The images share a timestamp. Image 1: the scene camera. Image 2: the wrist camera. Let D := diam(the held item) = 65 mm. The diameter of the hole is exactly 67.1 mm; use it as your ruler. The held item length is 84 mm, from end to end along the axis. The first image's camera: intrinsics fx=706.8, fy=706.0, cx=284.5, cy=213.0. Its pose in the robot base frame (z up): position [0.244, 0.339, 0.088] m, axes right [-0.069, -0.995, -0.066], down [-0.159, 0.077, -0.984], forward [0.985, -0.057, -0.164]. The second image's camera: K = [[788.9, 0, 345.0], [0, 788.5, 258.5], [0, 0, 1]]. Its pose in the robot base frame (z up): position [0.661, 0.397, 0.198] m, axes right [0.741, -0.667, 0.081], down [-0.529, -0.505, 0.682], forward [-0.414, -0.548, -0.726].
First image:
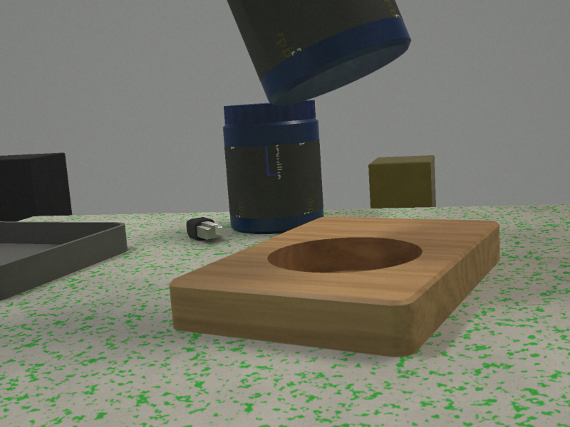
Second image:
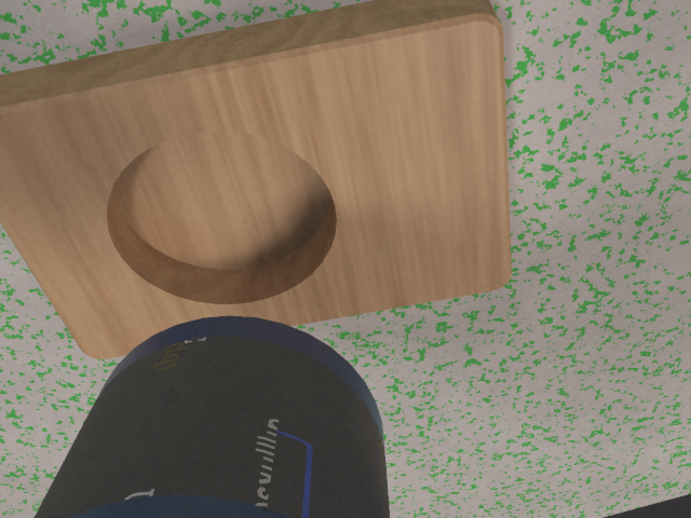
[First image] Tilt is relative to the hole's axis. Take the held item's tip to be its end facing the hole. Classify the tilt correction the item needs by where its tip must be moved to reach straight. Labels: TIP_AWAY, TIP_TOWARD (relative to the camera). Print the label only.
TIP_AWAY

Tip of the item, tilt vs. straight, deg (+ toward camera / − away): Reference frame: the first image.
7.7°

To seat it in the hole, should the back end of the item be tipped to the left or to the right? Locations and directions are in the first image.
right

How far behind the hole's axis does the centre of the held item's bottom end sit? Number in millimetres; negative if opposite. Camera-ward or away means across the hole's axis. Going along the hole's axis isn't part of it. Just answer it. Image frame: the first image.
5.6

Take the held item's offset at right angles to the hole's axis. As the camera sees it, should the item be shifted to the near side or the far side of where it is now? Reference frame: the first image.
the near side
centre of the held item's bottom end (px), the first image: [341, 76]
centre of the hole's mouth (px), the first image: [344, 253]
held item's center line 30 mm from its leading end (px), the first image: [314, 11]
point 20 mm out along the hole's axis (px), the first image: [341, 207]
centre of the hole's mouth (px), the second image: [223, 226]
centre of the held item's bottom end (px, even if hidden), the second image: [240, 439]
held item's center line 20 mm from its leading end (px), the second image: [228, 498]
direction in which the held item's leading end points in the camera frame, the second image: [0.00, -0.39, 0.92]
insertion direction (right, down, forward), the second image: [-0.08, -0.68, 0.73]
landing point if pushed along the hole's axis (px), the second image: [244, 223]
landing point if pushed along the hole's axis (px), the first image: [350, 250]

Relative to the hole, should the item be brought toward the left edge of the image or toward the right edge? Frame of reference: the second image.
It should be brought toward the left edge.

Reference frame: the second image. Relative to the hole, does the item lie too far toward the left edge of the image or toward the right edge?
It lies too far toward the right edge.

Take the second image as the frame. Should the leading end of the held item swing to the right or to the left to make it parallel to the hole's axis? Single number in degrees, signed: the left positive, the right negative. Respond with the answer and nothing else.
6.8

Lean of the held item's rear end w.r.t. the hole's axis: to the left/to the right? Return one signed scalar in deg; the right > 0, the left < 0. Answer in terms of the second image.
-6.8
